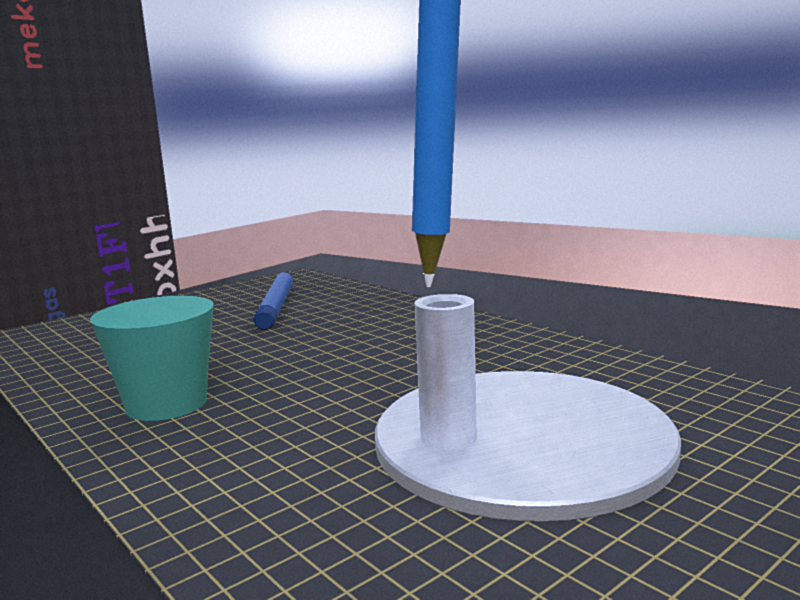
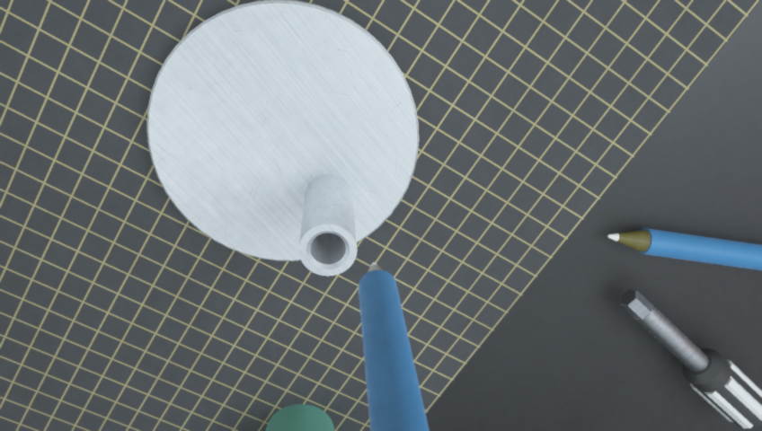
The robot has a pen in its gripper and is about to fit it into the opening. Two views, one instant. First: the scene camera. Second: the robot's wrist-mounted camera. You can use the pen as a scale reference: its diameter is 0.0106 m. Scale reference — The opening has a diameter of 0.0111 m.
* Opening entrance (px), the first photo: (444, 301)
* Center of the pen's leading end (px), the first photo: (428, 286)
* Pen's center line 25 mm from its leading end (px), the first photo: (432, 198)
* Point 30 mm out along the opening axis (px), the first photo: (440, 203)
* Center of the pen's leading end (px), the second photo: (374, 263)
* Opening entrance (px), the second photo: (328, 250)
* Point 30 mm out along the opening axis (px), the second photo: (327, 301)
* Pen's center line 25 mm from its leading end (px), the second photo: (379, 302)
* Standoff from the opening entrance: 0.82 cm
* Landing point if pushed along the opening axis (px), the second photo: (372, 251)
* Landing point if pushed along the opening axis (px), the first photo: (429, 314)
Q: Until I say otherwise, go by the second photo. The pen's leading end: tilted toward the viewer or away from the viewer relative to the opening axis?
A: Away
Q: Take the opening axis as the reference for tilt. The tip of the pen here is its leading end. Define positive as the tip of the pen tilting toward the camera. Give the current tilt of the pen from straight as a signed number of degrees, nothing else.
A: -4
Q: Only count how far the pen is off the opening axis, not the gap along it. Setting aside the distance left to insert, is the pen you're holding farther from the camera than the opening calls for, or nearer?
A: Farther
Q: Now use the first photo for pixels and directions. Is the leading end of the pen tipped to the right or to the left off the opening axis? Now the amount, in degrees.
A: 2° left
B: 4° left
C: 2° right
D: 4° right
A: B
